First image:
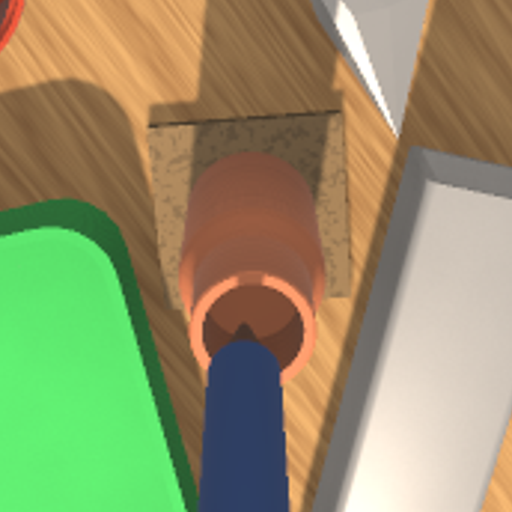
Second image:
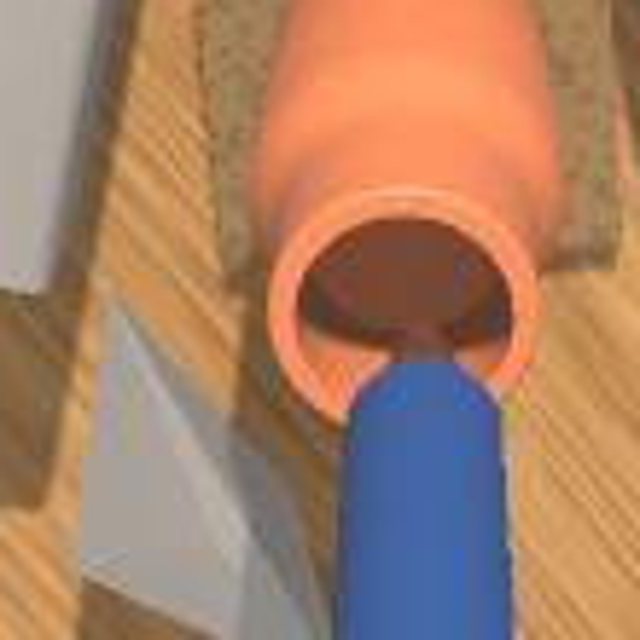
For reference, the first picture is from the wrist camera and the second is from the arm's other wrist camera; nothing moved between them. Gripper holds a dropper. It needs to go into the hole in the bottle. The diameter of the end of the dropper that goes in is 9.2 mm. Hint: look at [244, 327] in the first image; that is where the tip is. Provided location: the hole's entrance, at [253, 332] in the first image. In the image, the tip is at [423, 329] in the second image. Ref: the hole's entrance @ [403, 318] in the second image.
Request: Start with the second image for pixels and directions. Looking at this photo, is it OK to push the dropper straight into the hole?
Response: Yes. It's lined up and straight, so slide it straight in.
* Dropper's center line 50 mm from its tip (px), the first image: [244, 470]
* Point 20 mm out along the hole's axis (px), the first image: [253, 381]
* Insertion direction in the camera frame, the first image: [0.00, -0.34, 0.94]
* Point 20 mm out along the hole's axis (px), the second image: [402, 422]
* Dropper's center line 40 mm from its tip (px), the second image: [423, 562]
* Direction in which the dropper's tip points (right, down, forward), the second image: [0.00, -0.37, 0.93]
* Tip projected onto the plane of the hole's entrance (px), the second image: [423, 328]
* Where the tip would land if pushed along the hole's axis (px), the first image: [244, 327]
